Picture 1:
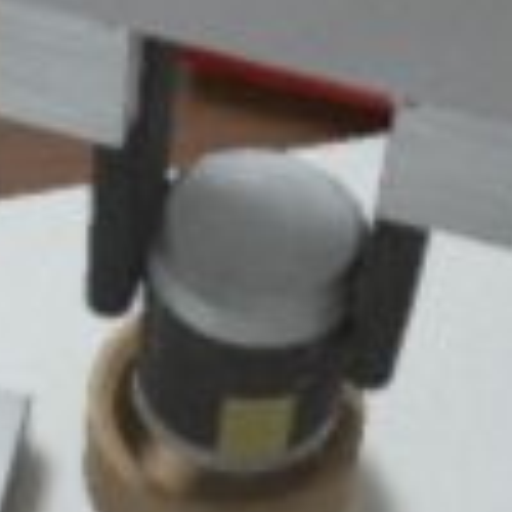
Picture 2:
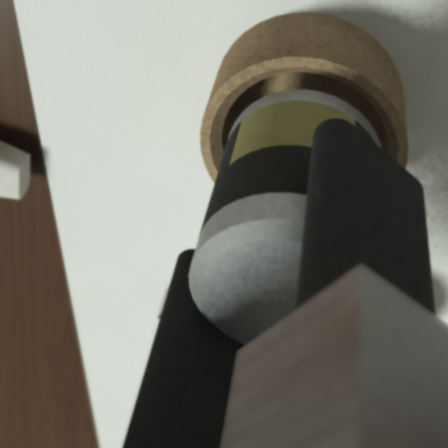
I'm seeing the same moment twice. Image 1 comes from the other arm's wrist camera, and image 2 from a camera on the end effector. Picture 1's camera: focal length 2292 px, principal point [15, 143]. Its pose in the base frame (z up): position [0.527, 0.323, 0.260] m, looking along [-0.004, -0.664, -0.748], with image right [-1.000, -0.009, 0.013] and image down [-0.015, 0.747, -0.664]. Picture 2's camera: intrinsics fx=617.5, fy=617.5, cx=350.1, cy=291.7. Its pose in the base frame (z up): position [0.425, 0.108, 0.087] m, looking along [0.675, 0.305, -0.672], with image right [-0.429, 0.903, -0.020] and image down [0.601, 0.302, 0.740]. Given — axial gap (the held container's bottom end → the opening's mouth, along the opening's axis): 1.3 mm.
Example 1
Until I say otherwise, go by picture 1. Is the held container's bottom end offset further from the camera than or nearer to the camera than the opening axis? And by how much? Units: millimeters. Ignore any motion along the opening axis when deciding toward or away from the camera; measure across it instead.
0 mm
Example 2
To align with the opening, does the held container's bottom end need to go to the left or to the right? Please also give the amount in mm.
Left, 1 mm
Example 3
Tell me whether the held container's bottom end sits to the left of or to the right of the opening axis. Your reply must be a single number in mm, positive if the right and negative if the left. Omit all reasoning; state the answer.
+1
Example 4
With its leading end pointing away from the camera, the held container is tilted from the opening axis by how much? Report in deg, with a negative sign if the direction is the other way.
-1
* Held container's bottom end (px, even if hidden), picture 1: [234, 395]
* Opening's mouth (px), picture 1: [225, 401]
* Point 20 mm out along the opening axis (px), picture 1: [237, 317]
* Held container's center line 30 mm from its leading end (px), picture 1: [255, 264]
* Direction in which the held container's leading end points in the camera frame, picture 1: [-0.02, 0.68, 0.74]
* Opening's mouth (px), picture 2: [304, 155]
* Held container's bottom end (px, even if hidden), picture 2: [306, 154]
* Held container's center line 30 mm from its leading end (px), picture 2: [290, 262]
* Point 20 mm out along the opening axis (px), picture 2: [296, 222]
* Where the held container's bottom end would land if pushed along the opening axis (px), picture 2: [306, 150]
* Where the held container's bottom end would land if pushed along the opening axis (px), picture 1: [234, 400]
